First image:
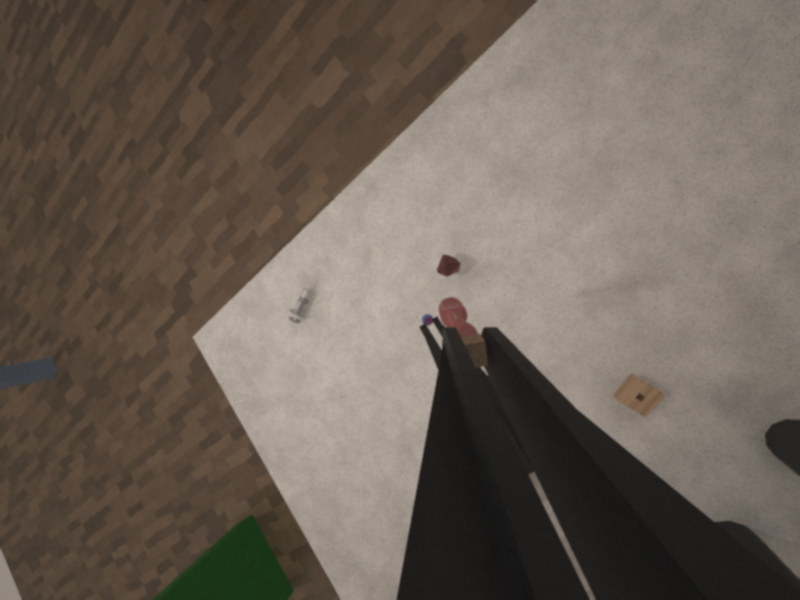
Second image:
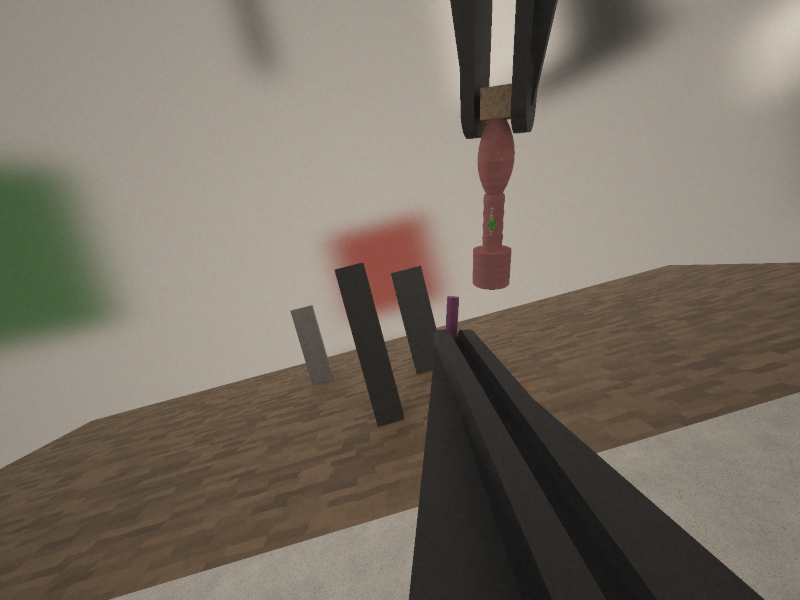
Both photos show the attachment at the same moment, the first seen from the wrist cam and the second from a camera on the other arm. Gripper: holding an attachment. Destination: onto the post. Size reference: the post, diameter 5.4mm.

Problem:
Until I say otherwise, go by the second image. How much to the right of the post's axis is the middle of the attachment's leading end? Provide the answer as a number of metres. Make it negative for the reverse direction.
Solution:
0.0160

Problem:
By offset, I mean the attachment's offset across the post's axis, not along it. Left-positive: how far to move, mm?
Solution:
16.0 mm

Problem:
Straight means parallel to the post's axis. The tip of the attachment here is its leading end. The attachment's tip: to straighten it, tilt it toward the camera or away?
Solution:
Toward, by 16°.

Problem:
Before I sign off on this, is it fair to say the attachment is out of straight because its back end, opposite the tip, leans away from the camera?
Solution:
No

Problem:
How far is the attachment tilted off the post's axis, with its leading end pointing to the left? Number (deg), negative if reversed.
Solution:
-2

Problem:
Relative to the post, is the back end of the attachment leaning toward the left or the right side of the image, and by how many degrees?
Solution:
Toward the left side, 2 degrees
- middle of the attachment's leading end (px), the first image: x=450, y=309
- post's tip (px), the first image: x=428, y=321
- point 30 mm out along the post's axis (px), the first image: x=428, y=322
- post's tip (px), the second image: x=453, y=296
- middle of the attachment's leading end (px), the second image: x=490, y=283
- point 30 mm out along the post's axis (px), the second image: x=456, y=228
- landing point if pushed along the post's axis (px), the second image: x=489, y=297
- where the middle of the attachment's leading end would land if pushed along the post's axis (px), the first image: x=449, y=309

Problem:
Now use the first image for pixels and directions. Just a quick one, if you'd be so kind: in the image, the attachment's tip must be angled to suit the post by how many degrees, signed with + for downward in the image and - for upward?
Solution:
+16°

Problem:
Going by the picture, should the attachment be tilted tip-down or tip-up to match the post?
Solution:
tip-down
